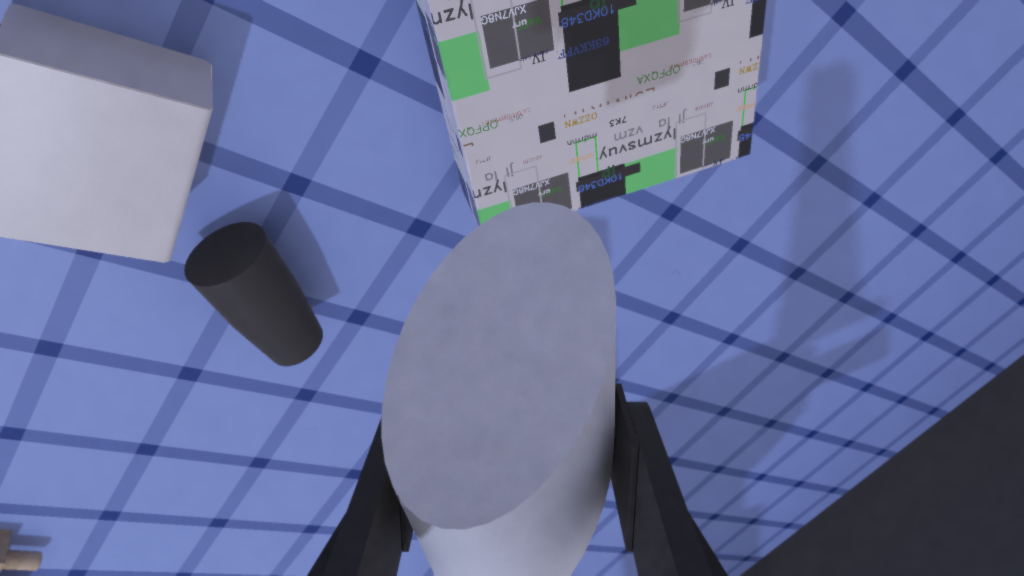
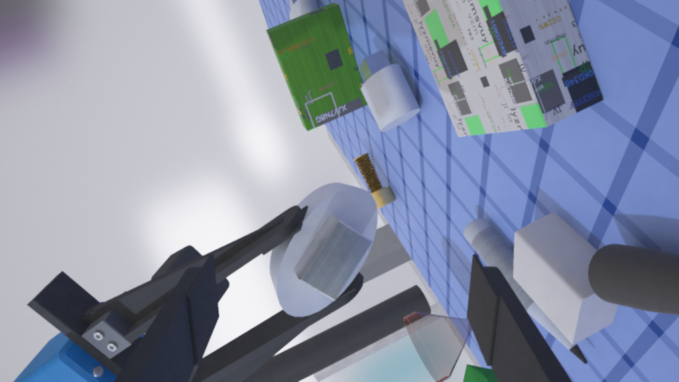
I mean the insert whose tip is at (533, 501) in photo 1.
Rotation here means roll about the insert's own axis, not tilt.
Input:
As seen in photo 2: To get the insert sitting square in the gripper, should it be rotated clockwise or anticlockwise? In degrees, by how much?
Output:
14 deg clockwise
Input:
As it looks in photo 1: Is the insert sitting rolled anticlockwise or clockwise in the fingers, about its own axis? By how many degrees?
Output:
14 deg clockwise
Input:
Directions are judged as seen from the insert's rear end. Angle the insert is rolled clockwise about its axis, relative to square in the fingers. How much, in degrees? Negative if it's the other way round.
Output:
+14
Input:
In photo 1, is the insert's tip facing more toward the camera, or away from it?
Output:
Away
